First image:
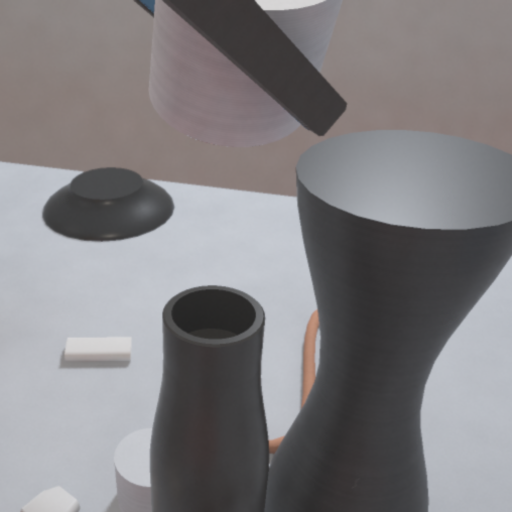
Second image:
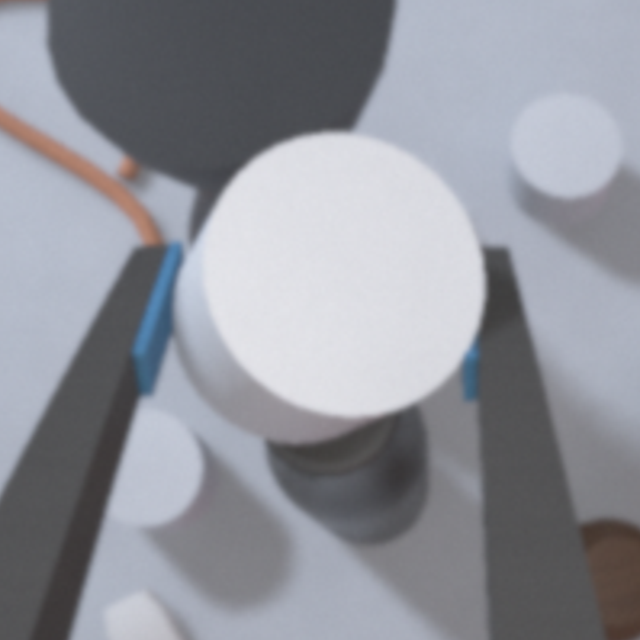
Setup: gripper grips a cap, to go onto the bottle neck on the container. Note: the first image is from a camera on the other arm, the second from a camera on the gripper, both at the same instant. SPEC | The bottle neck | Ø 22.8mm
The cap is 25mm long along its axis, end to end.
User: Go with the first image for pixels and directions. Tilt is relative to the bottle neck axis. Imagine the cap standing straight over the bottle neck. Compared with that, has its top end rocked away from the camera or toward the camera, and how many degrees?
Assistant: Toward the camera, 18 degrees.
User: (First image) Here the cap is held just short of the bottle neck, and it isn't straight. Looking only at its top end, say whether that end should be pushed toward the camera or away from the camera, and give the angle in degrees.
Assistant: Away from the camera, 18°
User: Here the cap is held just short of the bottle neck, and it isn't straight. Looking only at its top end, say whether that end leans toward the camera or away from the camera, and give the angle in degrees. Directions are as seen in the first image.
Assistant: Toward the camera, 18°
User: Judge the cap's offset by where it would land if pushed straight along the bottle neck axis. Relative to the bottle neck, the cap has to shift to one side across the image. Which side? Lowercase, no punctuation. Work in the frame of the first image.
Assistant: left
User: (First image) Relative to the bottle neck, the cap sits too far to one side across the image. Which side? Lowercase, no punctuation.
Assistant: right
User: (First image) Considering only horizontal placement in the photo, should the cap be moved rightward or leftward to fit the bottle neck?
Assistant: It should be moved leftward.
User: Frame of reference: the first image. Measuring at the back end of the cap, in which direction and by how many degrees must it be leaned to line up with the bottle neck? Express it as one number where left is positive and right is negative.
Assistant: +7°
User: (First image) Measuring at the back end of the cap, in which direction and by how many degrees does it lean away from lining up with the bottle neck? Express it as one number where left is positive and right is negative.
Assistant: -7°
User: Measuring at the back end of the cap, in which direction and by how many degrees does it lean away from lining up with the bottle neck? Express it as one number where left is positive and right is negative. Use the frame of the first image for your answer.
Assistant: -7°
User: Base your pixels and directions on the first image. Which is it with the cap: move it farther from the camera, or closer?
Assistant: Move it closer to the camera, 0.6 mm.
